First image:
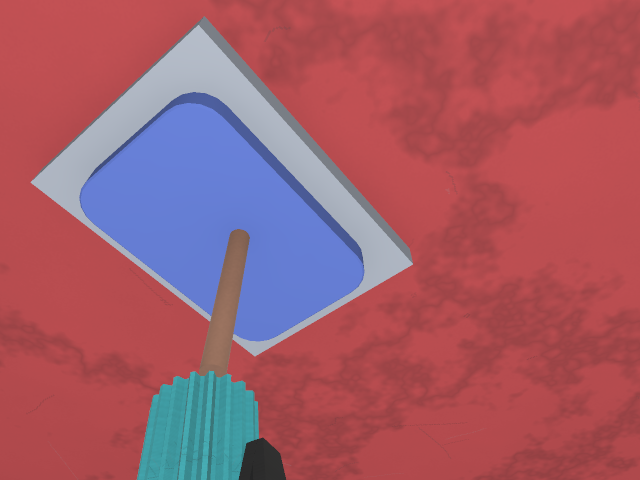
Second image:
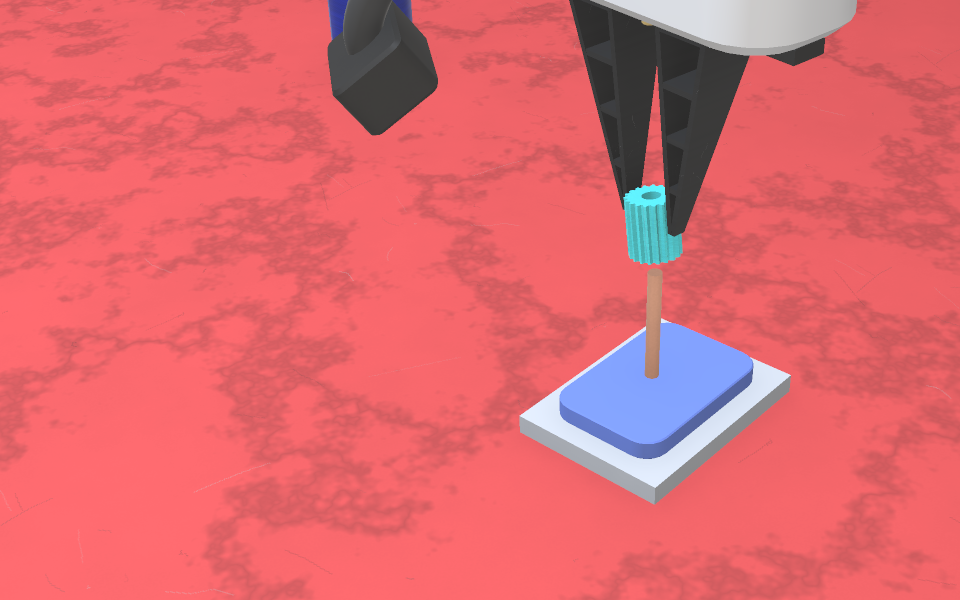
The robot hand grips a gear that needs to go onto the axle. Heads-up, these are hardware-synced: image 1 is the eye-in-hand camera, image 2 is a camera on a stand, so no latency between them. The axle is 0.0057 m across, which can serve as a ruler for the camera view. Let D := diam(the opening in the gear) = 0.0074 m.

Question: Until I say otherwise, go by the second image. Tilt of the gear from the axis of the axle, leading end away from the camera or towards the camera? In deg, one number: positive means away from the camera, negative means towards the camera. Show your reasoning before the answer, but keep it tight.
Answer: If it were straight, the gear would be seen about 59° from end-on
It's seen about 64° from end-on
Its rear end leans 64 - 59 = 5° away from the camera, so its leading end points towards the camera
So: -5
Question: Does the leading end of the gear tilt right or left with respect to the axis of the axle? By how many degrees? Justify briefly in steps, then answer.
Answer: Leading end at (655, 252)
20 mm back along its center line: (652, 204)
If it were straight, that would be at (657, 206)
The difference has a component of 5.2 px left
At about 2.69 px/mm, that's 5.2 / 2.69 = 1.9 mm
Its rear end leans asin(1.9 / 20) = 5° that way, so its leading end points right
So: right, 5°
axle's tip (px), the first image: (212, 373)
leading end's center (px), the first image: (205, 408)
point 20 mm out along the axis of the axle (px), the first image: (195, 461)
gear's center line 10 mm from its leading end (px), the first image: (201, 452)
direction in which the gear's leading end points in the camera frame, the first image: [-0.12, -0.53, 0.84]
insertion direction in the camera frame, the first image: [0.00, -0.59, 0.81]
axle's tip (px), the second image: (655, 272)
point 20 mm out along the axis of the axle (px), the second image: (656, 227)
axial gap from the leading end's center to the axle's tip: 8.8 mm
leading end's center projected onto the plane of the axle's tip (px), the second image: (654, 272)
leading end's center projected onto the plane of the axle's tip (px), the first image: (212, 373)
